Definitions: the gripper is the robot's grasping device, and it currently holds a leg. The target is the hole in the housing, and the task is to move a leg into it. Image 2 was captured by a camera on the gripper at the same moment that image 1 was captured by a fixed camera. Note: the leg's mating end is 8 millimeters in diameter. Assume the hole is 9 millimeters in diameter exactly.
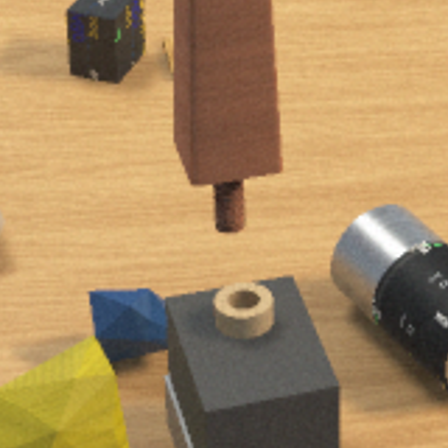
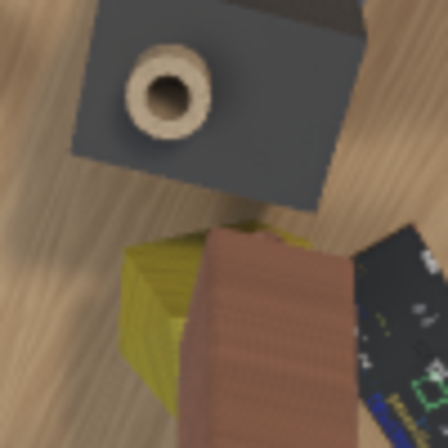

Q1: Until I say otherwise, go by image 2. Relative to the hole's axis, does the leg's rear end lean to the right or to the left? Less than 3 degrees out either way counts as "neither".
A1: neither
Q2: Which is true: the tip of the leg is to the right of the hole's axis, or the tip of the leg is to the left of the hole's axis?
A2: right
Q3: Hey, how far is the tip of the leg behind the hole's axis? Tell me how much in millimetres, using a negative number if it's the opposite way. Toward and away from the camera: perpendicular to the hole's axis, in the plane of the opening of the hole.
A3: 10.9
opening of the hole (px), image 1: (243, 299)
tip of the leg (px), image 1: (229, 225)
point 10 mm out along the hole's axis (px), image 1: (242, 270)
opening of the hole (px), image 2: (168, 98)
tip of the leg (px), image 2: (264, 250)
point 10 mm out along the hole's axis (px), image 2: (165, 116)
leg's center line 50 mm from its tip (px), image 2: (264, 398)
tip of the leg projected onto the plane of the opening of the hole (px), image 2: (263, 161)
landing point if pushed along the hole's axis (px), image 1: (233, 350)
